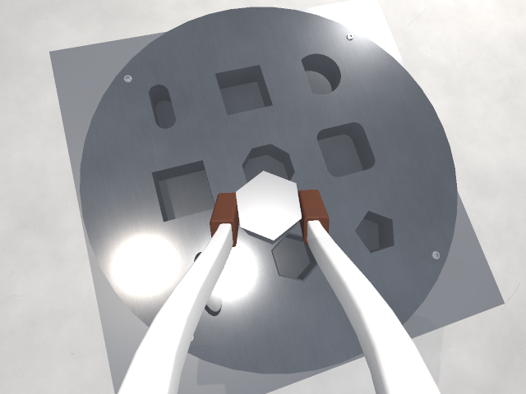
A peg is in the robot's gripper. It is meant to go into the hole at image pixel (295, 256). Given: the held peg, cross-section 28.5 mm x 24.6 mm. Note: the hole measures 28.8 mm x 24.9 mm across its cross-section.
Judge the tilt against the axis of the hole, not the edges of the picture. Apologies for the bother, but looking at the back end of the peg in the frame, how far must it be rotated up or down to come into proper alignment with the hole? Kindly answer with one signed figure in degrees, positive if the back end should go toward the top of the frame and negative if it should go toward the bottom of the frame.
+2°
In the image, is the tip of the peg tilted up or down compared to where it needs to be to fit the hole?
up
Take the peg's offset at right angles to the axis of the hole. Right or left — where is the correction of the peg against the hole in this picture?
Right
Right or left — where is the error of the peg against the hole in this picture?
Left
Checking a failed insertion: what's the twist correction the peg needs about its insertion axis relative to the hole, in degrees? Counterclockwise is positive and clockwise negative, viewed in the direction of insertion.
8°
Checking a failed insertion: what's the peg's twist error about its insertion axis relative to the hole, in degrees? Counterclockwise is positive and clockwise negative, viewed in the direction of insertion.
-8°
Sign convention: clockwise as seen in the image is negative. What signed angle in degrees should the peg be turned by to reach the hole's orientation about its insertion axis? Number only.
8
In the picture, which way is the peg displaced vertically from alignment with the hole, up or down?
Up
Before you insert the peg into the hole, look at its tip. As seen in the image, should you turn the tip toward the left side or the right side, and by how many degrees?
The left side, 8 degrees
